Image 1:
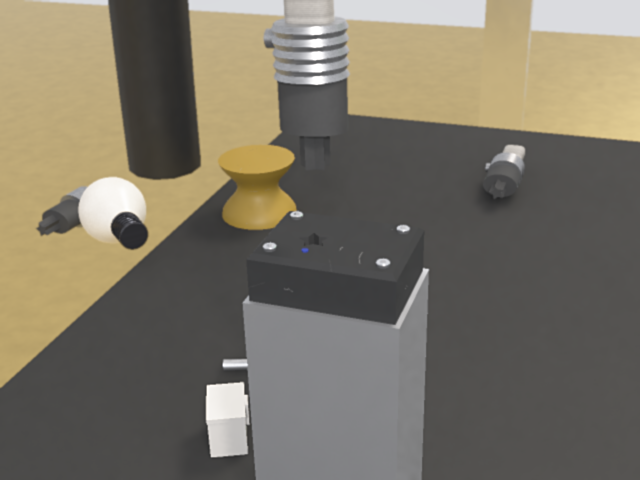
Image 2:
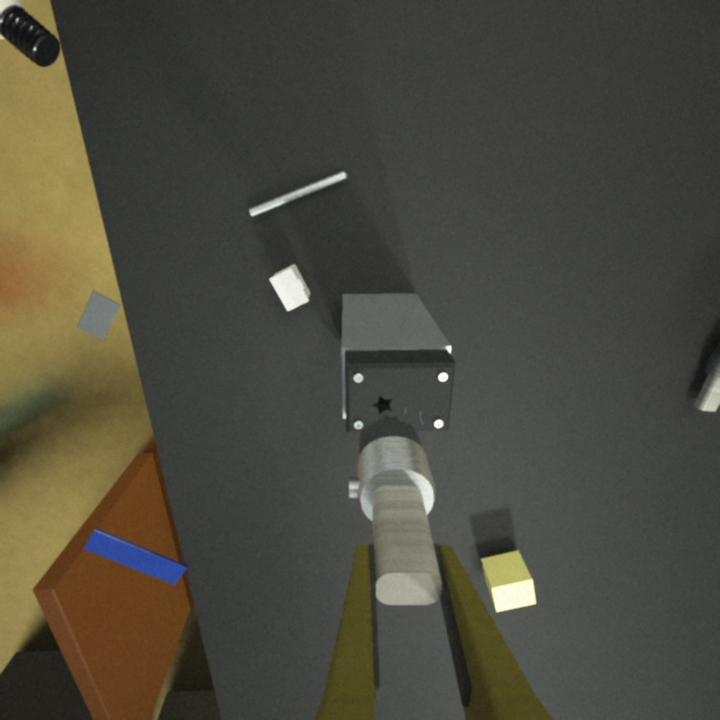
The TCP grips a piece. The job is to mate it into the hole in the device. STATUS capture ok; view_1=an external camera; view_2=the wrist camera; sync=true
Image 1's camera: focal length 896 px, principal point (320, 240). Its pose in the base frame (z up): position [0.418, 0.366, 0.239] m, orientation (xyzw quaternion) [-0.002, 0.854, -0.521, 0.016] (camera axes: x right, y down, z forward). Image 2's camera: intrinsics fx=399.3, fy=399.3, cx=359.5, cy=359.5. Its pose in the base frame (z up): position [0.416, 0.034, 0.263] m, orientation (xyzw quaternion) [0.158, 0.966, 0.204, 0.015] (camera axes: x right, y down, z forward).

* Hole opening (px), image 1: (313, 239)
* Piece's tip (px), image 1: (315, 166)
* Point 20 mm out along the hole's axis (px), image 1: (311, 180)
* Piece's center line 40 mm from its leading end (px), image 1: (310, 32)
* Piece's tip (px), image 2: (387, 422)
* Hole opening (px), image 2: (383, 405)
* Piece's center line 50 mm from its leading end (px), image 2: (399, 517)
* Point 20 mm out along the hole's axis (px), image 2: (387, 431)
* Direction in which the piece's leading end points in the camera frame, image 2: [0.00, -0.34, 0.94]
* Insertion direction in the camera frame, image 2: [-0.04, -0.40, 0.92]
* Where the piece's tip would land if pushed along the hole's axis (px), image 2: (382, 394)
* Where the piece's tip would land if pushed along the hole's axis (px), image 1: (317, 232)
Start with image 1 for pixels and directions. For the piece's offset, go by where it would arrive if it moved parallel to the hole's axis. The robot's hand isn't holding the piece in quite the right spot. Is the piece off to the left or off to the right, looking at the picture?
It's off to the right.
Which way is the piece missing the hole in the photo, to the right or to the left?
It's missing it to the right.
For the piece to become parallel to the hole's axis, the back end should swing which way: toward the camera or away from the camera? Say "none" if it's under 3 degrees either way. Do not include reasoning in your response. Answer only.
Toward
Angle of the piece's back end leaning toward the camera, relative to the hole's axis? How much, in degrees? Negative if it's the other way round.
-4.1
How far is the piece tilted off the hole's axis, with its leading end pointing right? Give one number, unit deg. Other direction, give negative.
+0.6
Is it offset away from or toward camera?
Away
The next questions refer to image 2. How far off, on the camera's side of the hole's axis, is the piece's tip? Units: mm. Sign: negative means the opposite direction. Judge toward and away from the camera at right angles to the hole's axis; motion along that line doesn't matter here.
+5.3
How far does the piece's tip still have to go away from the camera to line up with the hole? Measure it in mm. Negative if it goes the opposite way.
+5.3
